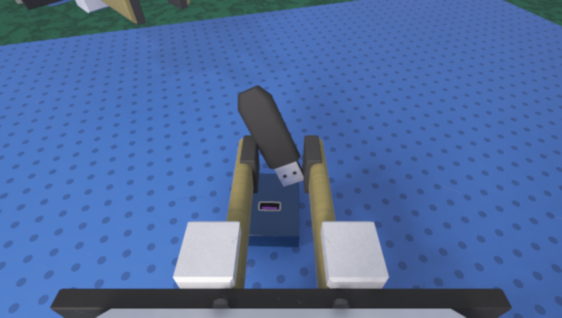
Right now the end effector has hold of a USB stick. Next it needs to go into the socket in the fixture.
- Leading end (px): (294, 180)
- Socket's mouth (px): (269, 206)
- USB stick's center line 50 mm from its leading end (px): (249, 92)
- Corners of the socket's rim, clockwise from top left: (260, 202), (279, 203), (279, 209), (259, 209)
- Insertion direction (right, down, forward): [0.00, 0.67, 0.75]
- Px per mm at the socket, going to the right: 1.6
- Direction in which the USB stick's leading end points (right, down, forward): [0.41, 0.80, 0.43]
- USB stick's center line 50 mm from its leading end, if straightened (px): (298, 100)
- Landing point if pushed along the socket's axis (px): (292, 220)

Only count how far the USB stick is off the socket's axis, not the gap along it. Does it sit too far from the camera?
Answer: No.

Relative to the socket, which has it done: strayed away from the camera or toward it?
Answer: toward

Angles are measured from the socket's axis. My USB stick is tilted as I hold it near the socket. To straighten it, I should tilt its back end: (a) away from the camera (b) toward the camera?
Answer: b

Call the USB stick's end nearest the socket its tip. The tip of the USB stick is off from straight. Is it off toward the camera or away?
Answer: toward

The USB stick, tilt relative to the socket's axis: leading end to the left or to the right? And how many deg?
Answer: Right, 24.2 deg

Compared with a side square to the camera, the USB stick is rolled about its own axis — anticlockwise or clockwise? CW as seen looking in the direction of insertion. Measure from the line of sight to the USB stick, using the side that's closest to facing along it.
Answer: Clockwise
